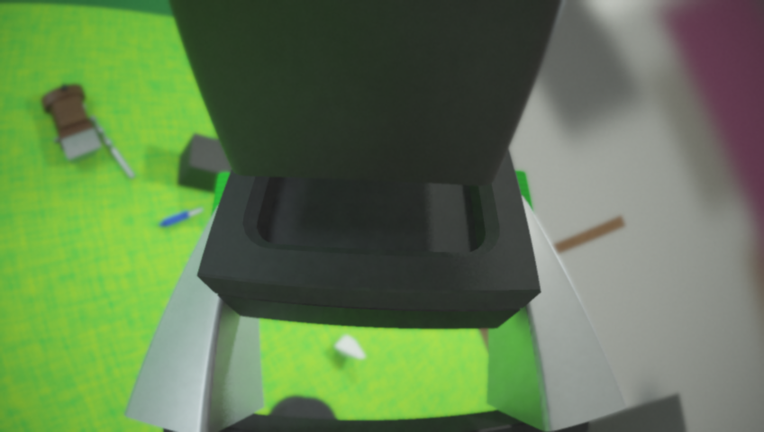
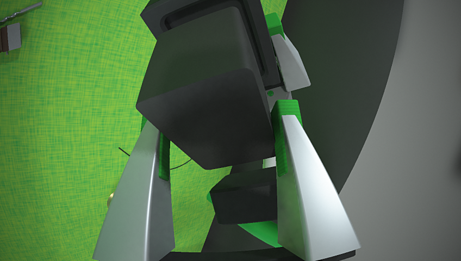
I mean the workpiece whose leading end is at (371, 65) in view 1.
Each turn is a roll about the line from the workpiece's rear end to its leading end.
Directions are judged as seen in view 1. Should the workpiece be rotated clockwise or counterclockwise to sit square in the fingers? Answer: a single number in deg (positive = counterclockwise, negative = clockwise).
-20
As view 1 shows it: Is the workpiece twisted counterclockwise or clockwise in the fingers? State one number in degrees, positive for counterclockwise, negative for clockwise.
20
